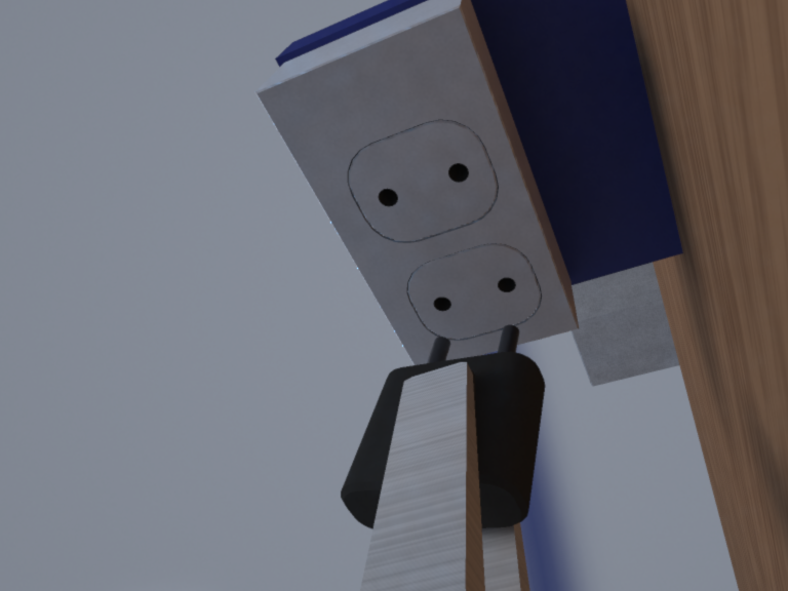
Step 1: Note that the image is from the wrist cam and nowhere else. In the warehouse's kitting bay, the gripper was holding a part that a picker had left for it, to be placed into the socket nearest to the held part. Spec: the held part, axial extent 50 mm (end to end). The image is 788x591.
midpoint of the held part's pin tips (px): [476, 335]
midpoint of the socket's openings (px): [474, 294]
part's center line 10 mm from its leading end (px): [468, 363]
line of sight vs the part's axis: 44°
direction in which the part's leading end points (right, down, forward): [0.20, -0.62, 0.76]
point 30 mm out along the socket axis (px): [470, 368]
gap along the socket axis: 16.3 mm
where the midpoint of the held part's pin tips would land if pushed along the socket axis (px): [477, 298]
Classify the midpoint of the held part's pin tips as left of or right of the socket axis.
right
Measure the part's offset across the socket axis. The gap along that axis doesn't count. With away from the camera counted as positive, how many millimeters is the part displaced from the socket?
1.2 mm
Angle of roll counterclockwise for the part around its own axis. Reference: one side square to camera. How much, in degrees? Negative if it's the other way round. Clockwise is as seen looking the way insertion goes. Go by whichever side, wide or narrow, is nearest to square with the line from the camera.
32
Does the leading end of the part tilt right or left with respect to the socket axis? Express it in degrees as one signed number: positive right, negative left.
9
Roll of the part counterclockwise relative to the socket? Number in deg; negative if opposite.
0
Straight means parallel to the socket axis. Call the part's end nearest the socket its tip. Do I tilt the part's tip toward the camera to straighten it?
No.
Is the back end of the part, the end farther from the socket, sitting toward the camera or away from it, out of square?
Away from it
